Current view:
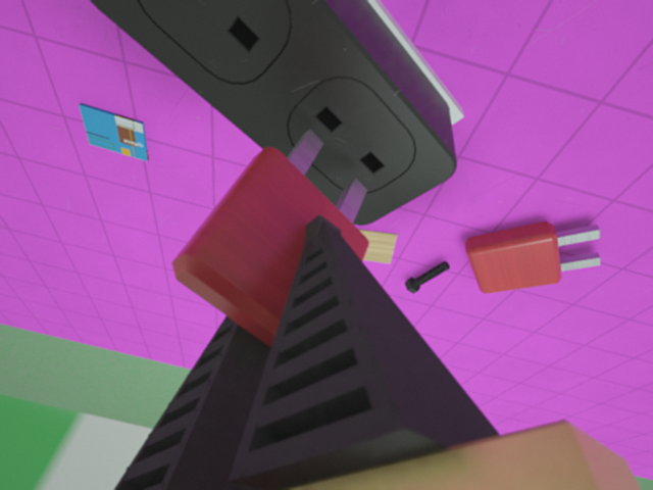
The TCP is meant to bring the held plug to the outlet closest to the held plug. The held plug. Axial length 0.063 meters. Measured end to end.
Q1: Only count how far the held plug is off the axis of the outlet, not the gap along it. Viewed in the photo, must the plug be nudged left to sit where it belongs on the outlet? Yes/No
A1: No
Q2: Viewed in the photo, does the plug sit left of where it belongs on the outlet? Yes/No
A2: Yes
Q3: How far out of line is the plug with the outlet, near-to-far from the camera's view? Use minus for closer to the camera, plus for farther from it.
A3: +3.1 mm
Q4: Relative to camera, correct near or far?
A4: Near
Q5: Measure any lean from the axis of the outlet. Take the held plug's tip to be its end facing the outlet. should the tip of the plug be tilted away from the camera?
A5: yes
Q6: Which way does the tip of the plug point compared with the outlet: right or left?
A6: Right
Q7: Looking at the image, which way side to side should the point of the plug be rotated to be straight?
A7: Left
